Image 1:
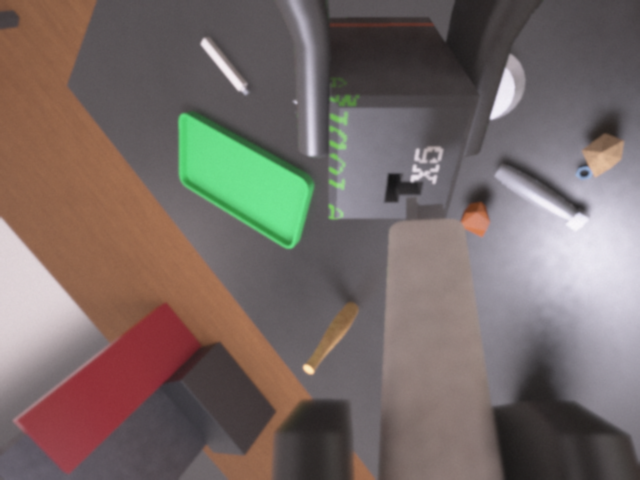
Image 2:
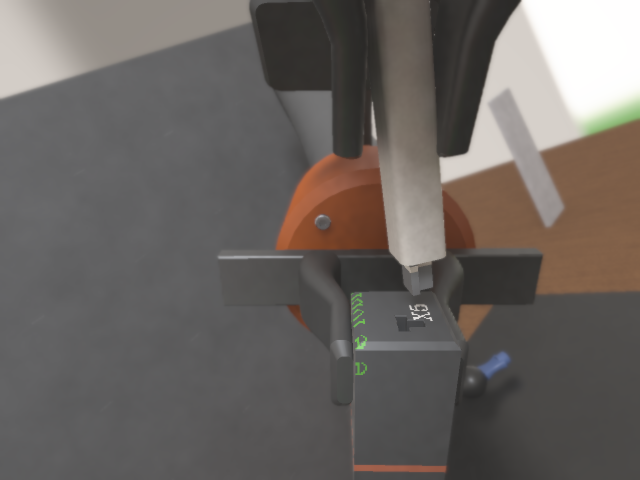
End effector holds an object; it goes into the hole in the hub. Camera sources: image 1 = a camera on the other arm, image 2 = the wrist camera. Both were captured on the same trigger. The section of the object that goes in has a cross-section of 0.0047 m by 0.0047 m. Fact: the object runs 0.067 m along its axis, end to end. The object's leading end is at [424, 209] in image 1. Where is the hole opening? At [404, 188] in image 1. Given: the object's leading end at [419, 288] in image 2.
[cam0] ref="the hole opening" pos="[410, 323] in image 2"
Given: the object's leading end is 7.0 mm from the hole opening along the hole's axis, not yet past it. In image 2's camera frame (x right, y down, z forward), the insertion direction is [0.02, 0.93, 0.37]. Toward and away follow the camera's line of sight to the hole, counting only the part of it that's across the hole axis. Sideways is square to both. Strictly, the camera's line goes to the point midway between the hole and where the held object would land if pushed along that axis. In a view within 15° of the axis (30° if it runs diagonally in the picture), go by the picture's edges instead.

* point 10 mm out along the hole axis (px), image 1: [414, 233]
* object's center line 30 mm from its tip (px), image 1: [436, 442]
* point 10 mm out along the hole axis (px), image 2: [414, 278]
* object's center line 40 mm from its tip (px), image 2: [399, 67]
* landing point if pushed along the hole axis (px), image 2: [417, 318]
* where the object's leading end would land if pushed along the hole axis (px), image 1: [416, 179]
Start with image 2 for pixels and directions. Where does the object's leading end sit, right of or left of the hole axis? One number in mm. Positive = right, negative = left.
1.2
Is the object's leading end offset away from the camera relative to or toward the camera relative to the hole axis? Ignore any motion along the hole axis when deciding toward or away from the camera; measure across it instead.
away
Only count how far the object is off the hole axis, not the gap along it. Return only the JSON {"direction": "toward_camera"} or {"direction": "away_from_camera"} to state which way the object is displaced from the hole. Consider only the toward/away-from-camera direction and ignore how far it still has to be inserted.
{"direction": "away_from_camera"}
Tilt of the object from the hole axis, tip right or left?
right
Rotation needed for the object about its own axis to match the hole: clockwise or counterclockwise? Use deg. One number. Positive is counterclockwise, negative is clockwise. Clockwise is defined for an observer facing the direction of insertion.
-11.5
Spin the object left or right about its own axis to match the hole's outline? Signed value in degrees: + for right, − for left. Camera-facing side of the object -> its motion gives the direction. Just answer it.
-11.5
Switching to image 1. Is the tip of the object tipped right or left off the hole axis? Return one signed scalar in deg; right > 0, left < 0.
8.0
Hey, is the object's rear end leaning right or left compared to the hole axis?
left
